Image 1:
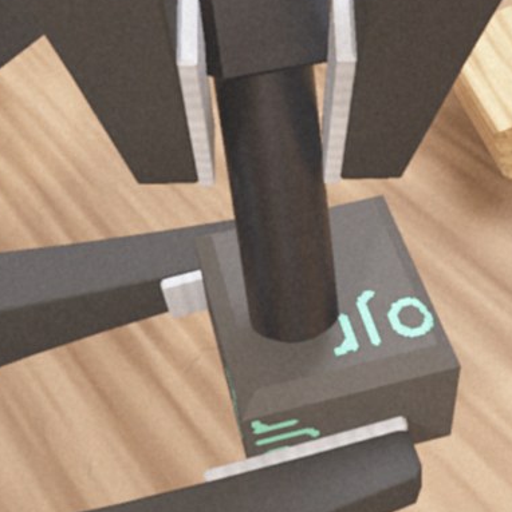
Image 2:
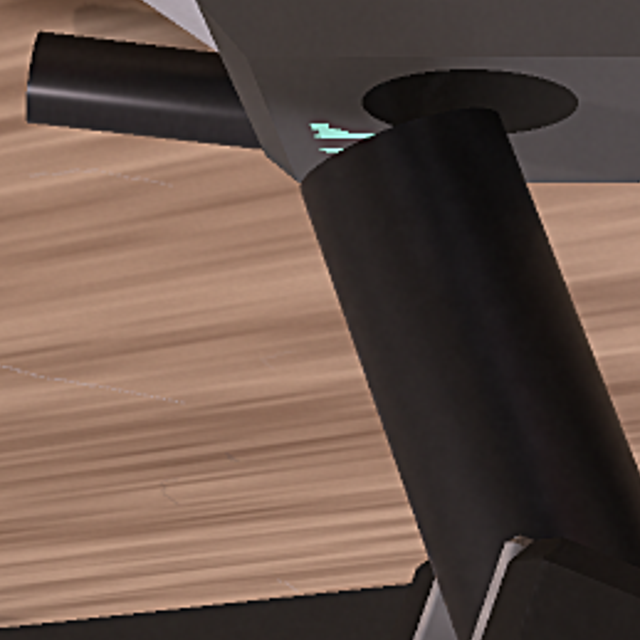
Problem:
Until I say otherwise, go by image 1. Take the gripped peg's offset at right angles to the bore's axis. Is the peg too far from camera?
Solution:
No
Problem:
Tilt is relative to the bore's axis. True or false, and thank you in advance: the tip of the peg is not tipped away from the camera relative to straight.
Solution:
True
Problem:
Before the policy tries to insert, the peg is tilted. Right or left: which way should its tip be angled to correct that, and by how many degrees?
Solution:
Left, 2 degrees
